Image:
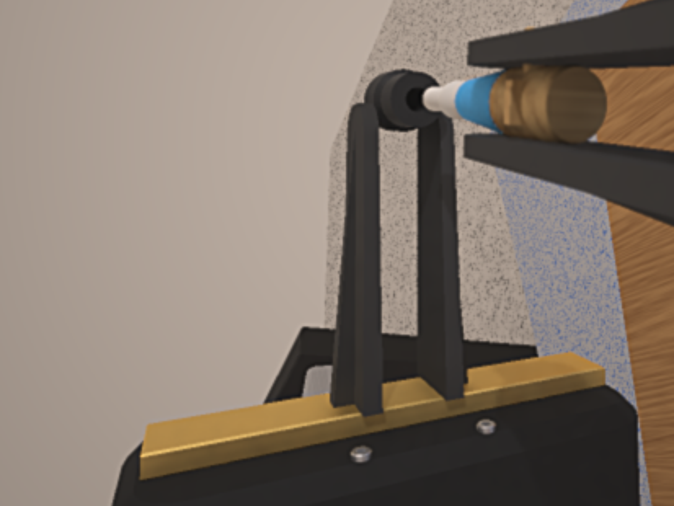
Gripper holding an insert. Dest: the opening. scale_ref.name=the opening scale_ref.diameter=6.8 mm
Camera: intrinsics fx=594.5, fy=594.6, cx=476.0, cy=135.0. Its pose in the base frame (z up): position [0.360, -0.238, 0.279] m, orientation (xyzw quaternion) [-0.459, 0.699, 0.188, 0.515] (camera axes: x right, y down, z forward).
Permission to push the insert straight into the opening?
Not yet. Swing the insert's back end 3° up in the image and 2° closer to the camera, pivoting on its tip. Then push it straight in.
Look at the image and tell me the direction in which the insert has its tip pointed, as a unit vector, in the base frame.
[0.56, 0.82, 0.08]
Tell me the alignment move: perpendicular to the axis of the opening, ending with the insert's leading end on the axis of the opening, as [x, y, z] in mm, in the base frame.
[0.2, -0.1, 0.1]
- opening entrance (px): (417, 99)
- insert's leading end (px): (433, 98)
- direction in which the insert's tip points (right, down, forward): [-0.46, -0.07, 0.88]
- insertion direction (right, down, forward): [-0.43, -0.03, 0.90]
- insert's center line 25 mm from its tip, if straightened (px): (475, 95)
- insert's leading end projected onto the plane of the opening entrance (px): (417, 100)
